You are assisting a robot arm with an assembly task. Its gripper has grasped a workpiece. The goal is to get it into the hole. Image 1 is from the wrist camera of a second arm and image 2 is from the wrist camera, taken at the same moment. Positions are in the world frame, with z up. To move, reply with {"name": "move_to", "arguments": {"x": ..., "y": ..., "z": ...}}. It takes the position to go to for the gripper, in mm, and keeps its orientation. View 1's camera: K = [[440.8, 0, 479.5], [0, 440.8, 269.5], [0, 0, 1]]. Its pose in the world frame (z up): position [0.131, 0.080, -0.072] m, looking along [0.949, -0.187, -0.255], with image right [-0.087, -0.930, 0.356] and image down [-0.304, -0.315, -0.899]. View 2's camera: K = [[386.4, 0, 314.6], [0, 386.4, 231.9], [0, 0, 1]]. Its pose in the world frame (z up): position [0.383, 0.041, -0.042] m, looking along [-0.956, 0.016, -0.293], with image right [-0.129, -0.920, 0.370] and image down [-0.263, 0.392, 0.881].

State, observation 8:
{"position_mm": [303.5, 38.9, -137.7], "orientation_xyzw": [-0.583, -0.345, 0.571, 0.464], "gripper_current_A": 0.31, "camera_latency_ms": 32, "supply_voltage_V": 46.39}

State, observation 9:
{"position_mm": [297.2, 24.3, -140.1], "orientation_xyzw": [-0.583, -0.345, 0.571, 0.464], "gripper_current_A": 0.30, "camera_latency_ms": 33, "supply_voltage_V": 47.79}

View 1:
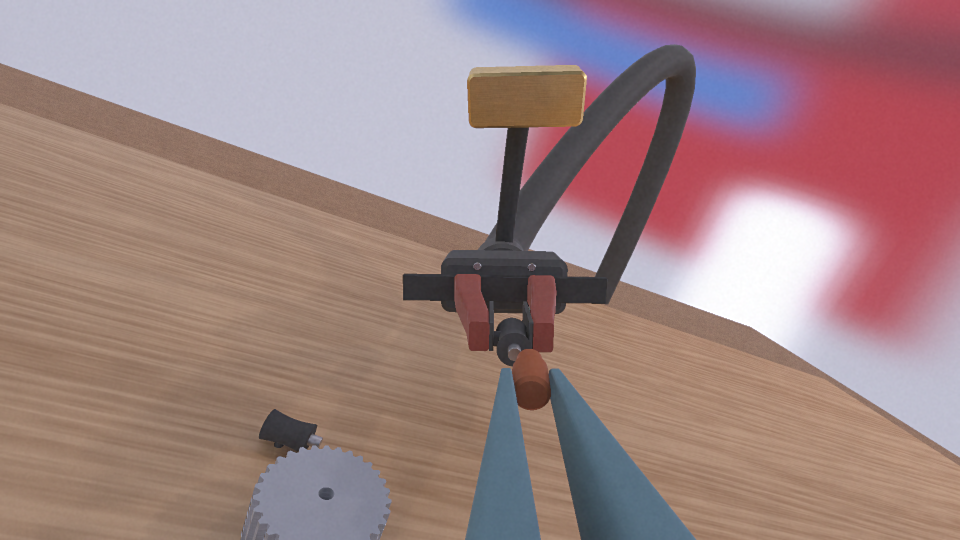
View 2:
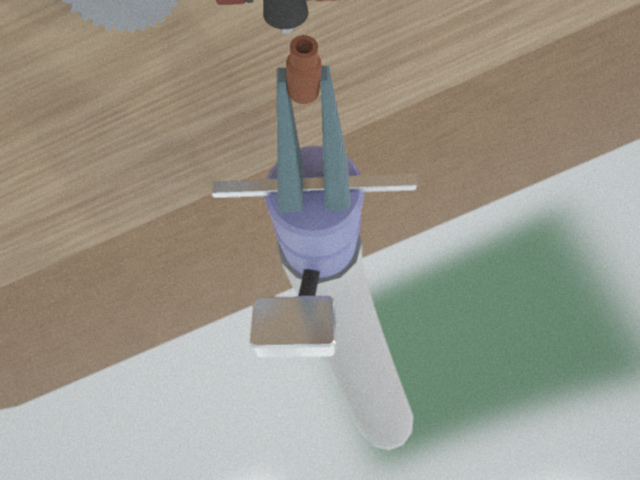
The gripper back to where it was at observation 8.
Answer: {"name": "move_to", "arguments": {"x": 303.5, "y": 38.9, "z": -137.7}}
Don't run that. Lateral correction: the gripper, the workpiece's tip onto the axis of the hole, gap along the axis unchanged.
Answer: {"name": "move_to", "arguments": {"x": 296.3, "y": 19.6, "z": -137.3}}
